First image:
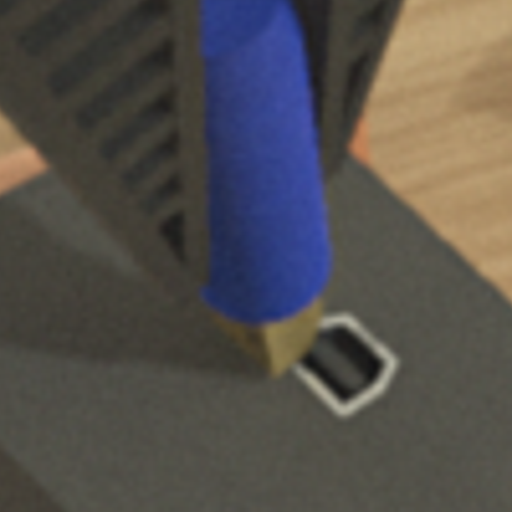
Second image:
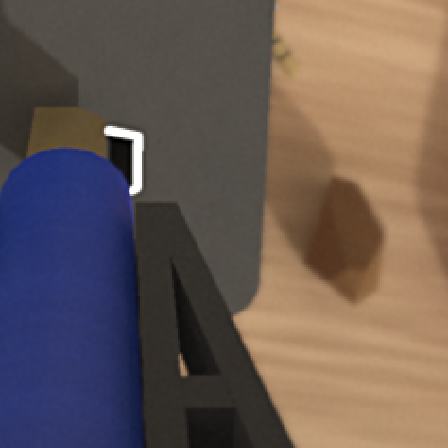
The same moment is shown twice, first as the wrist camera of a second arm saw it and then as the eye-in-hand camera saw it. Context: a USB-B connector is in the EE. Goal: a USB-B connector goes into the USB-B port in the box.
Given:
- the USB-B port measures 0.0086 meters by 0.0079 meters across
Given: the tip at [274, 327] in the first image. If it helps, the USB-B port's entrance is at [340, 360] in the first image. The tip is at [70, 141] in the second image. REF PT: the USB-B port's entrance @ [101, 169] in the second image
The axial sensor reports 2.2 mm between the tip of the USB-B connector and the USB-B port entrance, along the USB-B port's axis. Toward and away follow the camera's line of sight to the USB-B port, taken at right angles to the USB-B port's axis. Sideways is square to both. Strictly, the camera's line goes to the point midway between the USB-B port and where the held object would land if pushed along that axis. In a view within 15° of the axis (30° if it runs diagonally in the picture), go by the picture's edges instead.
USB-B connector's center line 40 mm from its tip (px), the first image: [224, 83]
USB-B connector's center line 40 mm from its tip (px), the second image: [48, 438]
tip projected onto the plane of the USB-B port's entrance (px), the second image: [63, 131]
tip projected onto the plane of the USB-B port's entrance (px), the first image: [269, 342]
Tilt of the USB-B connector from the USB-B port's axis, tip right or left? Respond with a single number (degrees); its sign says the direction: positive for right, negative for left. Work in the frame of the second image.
17
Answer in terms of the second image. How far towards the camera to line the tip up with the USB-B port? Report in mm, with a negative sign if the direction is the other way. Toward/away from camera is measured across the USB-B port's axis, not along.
-7
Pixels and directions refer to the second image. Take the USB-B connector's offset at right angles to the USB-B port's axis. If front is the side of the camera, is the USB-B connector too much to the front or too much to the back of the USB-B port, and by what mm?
Too much to the front, 7 mm.
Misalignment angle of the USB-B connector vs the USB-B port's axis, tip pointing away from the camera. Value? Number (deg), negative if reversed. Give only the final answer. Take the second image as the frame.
13
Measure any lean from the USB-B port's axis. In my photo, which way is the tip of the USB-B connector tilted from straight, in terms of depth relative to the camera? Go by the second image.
Away from the camera
